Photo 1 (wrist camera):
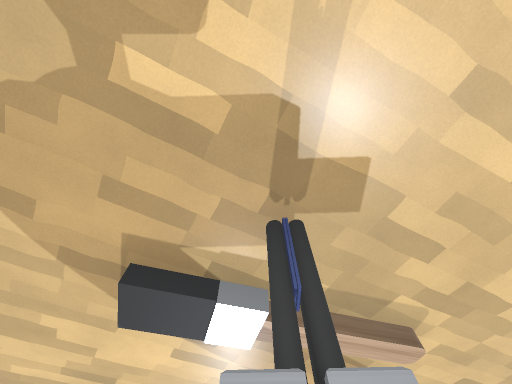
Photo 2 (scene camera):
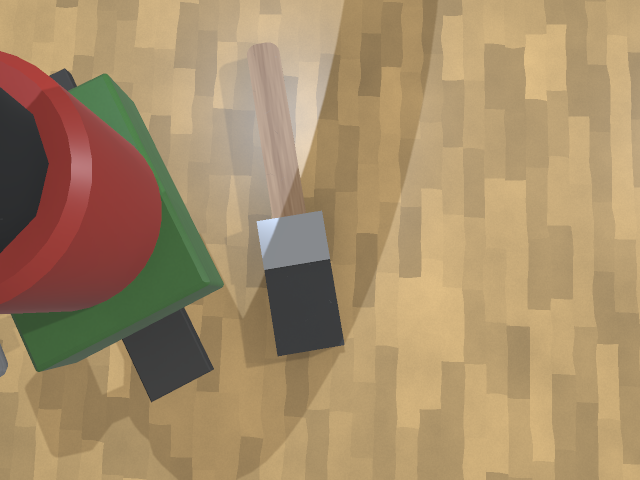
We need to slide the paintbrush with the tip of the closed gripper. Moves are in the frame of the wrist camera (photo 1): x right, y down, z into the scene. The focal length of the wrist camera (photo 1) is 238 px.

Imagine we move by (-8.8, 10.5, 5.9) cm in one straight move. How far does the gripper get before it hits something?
About 4.3 cm

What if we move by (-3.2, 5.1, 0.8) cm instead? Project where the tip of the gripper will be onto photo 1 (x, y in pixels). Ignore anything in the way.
(210, 339)
